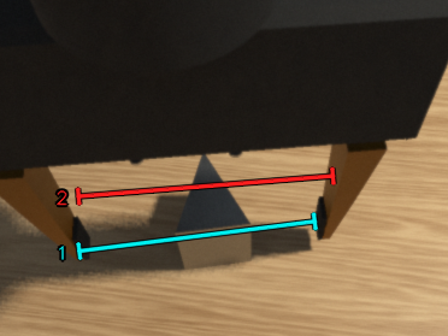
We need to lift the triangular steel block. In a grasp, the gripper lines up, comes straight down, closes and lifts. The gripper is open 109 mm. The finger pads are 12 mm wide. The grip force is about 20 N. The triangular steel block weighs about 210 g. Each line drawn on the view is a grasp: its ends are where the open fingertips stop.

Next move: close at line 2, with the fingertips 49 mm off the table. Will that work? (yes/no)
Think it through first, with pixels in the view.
Open fingertips: [78, 196] and [332, 176]
Way in: clear.
Between the pads: nothing. They close 10 mm short of it.
Answer: no
